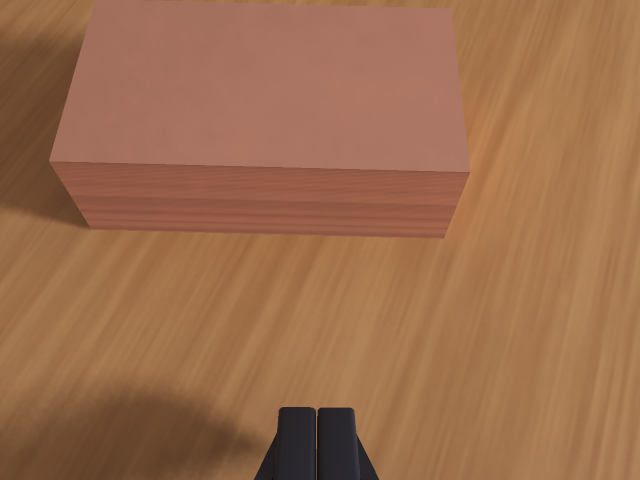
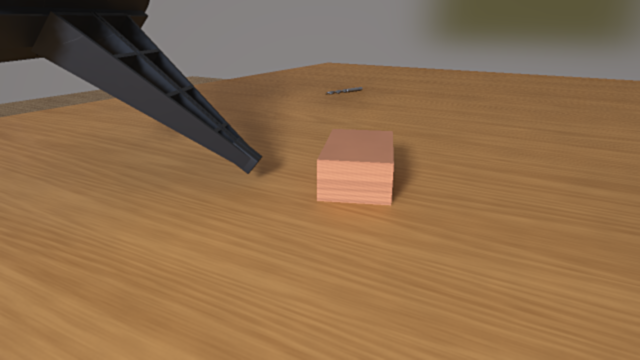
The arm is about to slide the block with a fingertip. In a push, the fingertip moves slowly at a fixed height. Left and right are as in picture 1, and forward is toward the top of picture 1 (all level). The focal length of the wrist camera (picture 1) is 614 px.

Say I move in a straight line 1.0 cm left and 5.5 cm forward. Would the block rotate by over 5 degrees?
No.

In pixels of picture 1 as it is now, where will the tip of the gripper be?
[268, 145]

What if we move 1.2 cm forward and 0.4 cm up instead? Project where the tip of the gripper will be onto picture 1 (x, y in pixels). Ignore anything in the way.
[316, 345]

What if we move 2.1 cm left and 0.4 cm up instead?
[175, 427]
